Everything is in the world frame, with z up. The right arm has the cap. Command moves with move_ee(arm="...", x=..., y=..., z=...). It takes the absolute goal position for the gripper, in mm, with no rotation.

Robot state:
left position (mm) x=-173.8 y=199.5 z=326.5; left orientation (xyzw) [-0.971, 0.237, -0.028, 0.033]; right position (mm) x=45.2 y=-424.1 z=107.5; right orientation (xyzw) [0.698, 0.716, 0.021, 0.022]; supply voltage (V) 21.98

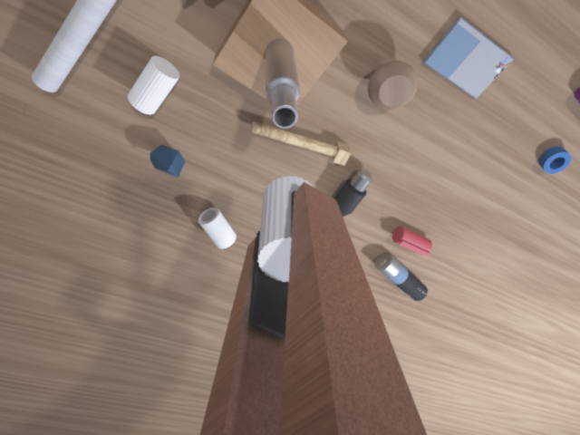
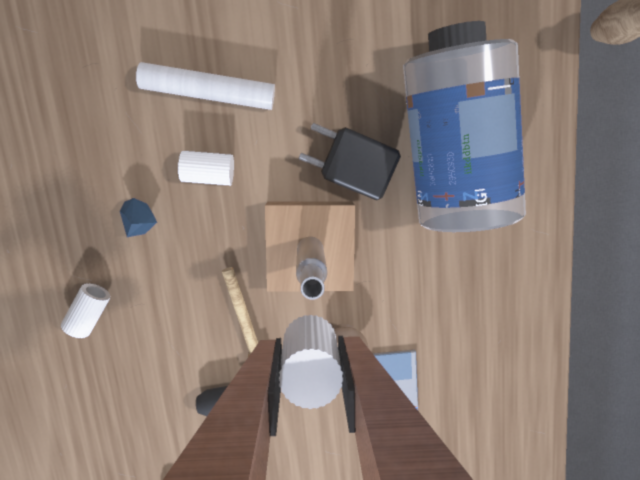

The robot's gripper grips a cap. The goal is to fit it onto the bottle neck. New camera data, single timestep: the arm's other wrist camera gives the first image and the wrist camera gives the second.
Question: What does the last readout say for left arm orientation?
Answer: [-0.971, 0.237, -0.028, 0.033]

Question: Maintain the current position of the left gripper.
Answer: move_ee(arm="left", x=-173.8, y=199.5, z=326.5)
